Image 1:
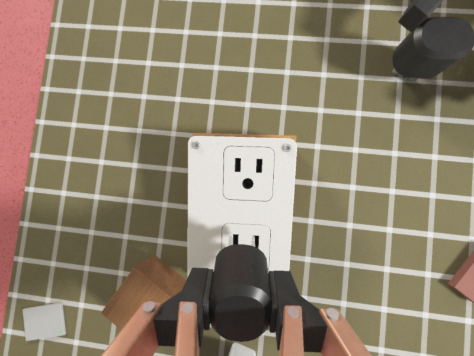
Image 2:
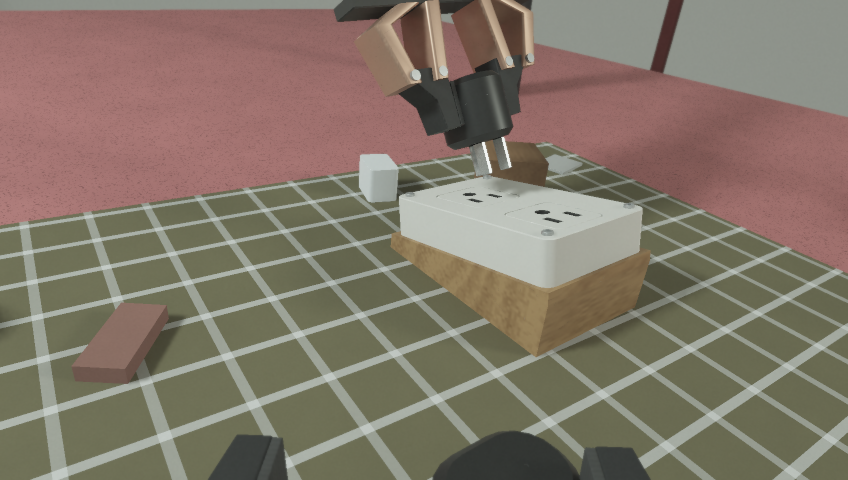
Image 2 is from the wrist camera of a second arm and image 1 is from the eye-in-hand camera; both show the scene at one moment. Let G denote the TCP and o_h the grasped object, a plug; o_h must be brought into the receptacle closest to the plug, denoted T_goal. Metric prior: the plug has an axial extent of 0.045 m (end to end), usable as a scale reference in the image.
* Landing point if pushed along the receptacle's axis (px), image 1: (242, 239)
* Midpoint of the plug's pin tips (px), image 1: (241, 247)
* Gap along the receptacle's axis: 12.1 mm
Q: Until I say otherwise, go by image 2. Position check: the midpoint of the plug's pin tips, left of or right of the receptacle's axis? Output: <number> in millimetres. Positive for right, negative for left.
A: 5.8
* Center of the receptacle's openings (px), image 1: (245, 249)
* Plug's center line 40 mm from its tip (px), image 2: (467, 90)
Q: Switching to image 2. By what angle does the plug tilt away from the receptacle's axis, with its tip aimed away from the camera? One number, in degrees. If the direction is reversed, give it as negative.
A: -10
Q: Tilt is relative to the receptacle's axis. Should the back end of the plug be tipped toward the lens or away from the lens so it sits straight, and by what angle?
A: Toward the lens, 10°
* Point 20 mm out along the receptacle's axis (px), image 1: (243, 264)
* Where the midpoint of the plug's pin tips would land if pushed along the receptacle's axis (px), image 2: (489, 197)
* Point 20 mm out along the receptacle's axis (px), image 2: (476, 155)
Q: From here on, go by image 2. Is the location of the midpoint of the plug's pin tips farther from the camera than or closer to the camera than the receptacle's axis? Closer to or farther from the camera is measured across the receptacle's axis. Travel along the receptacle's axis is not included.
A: Closer
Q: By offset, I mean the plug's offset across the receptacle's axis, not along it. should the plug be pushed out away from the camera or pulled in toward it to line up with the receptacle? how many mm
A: pushed out away from the camera, 3.5 mm
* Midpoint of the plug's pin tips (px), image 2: (489, 173)
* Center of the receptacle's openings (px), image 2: (477, 196)
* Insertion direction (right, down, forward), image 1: [0.08, -0.14, 0.99]
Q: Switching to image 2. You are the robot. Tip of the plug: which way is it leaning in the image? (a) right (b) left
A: a
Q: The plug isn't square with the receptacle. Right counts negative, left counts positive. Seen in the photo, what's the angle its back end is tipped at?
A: 14°
